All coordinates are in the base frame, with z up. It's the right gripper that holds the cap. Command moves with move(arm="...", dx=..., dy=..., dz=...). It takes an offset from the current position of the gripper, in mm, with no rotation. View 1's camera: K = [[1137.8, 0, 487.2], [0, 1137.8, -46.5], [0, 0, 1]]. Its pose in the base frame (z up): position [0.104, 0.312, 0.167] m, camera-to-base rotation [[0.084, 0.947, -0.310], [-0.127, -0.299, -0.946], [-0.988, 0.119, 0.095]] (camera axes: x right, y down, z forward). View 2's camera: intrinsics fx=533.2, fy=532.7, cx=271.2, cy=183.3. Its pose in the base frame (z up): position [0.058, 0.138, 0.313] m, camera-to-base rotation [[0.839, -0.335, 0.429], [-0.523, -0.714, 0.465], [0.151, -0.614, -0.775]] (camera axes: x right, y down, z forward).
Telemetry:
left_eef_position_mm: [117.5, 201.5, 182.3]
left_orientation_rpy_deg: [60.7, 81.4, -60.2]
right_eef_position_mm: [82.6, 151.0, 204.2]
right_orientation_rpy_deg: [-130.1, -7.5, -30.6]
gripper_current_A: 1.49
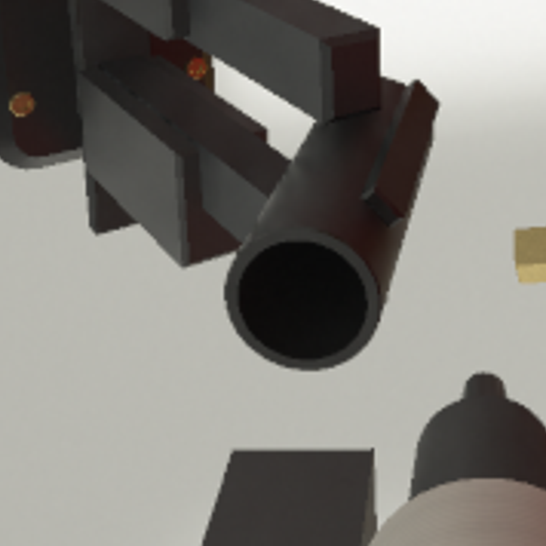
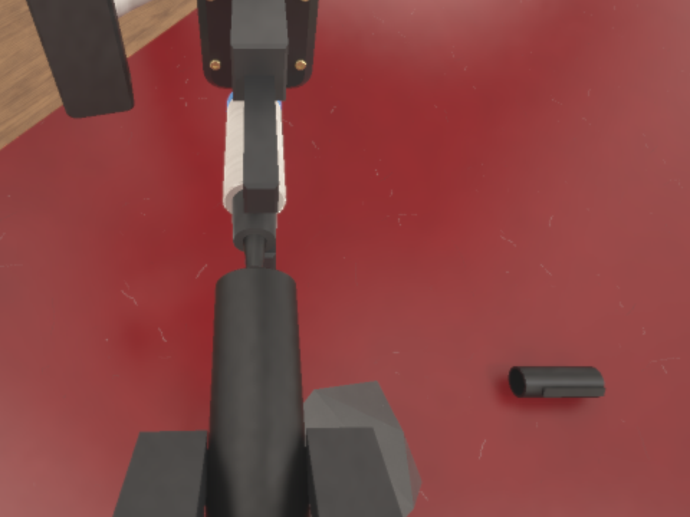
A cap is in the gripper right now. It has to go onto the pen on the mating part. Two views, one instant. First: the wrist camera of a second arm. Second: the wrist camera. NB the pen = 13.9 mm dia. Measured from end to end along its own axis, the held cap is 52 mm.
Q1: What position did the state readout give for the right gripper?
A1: [82.6, 151.0, 204.2]
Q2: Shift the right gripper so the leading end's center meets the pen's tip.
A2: move(arm="right", dx=10.5, dy=12.8, dz=-21.9)
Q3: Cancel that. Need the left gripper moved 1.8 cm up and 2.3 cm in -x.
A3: move(arm="left", dx=-23.0, dy=0.0, dz=18.0)
